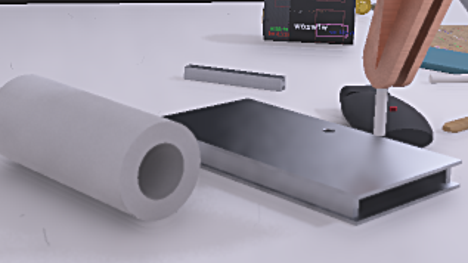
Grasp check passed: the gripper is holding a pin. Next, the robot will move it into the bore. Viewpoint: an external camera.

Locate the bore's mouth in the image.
(328, 130)
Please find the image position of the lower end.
(379, 134)
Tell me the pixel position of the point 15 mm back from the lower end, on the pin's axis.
(381, 101)
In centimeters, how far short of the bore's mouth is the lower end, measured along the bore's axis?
0.06 cm
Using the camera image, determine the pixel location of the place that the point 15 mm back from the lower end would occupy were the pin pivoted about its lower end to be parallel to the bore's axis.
(381, 101)
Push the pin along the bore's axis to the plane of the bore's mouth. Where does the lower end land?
(379, 135)
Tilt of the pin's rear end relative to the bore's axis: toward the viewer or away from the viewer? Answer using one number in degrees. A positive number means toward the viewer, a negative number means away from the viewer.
1
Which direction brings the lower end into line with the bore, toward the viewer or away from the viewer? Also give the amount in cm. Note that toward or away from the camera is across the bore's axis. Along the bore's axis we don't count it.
Unclear from this view: somewhere between 0.30 cm toward and 0.70 cm away. A closer look or another angle would help.
